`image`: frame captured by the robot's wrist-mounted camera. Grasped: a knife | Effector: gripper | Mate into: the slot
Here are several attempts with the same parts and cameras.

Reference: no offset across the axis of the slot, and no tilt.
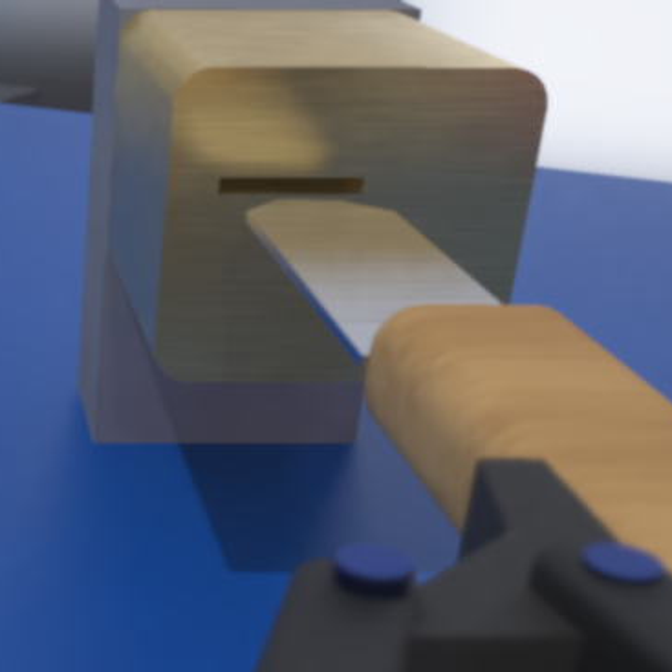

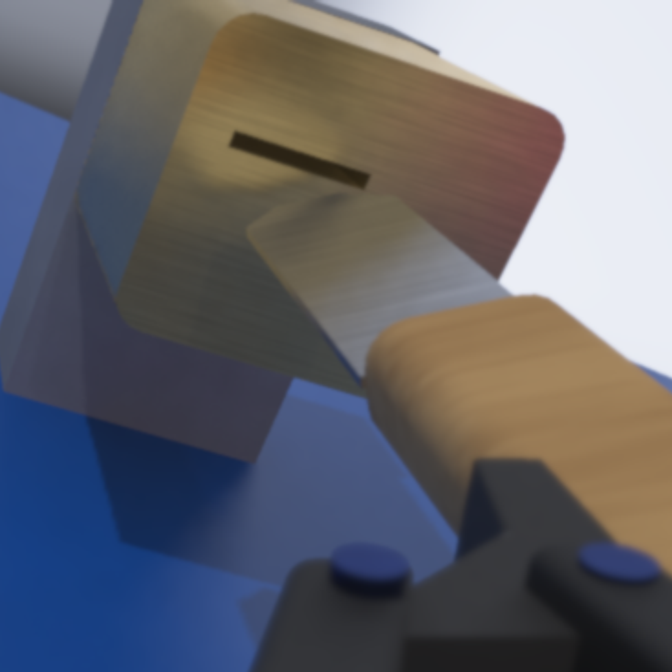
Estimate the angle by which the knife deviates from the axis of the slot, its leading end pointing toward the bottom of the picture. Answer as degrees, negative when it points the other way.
0
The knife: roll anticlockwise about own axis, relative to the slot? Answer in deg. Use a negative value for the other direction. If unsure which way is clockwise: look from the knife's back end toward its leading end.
+30
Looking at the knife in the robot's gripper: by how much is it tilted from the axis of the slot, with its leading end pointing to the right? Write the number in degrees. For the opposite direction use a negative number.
0
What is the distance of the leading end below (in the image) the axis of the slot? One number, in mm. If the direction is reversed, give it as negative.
+5
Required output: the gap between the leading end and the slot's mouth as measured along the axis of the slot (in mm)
6 mm
